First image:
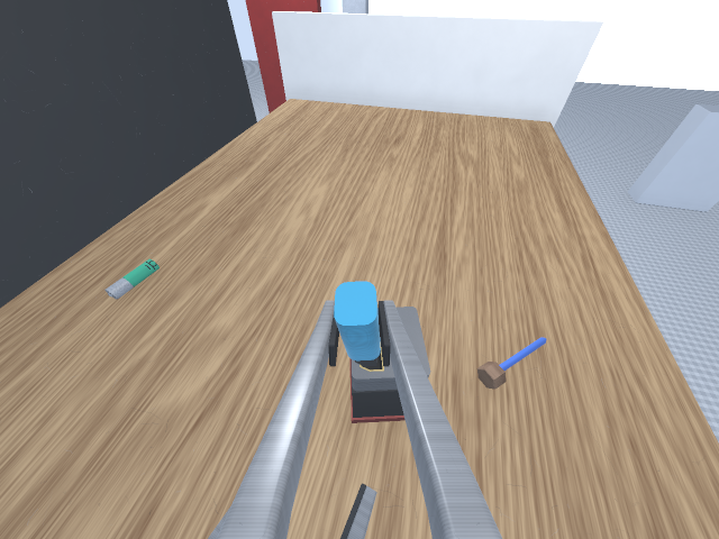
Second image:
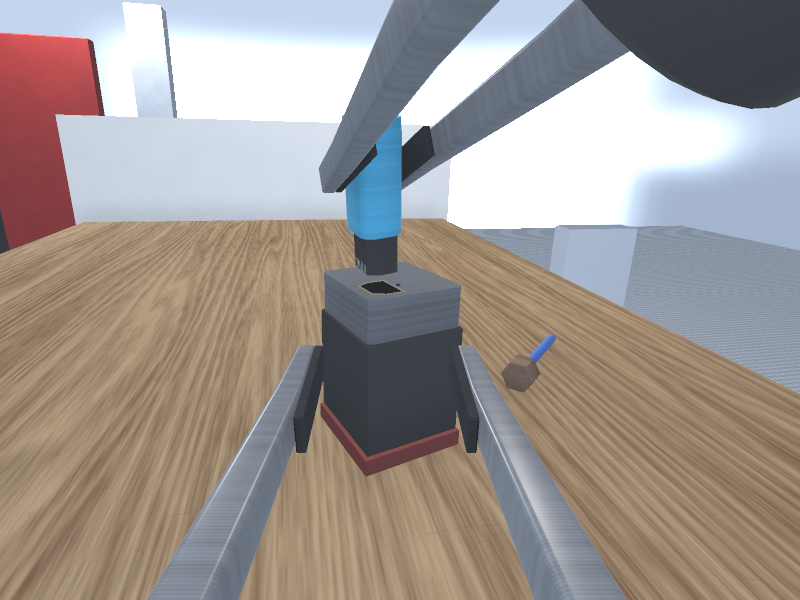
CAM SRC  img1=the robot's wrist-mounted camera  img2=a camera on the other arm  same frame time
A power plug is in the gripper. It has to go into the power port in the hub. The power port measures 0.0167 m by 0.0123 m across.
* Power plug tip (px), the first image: (365, 351)
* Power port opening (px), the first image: (370, 356)
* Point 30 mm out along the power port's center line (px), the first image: (372, 329)
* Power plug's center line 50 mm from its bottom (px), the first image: (357, 310)
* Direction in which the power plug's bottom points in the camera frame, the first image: [0.09, 0.59, 0.80]
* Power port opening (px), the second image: (379, 287)
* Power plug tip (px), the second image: (374, 267)
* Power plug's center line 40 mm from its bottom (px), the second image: (372, 165)
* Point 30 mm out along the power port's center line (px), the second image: (380, 214)
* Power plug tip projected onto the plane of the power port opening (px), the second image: (374, 290)
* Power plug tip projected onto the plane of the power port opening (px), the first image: (365, 359)

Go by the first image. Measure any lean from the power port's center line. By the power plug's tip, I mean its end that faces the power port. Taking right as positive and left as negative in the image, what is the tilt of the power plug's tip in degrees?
5°

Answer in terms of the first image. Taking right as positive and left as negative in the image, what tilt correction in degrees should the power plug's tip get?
-5°

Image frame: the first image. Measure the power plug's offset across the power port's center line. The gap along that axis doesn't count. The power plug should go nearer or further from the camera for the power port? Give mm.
Further, 2.2 mm.

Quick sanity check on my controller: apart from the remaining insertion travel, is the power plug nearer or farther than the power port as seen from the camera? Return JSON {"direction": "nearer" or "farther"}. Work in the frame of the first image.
{"direction": "nearer"}

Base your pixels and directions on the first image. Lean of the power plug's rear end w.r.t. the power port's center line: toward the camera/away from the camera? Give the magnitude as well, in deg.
Toward, 8°

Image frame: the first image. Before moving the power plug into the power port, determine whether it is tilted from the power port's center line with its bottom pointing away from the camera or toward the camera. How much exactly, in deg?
Away, 8°

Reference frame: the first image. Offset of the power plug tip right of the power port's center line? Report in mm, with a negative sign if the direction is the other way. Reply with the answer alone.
-3.1

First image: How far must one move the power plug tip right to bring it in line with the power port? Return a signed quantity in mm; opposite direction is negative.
3.1
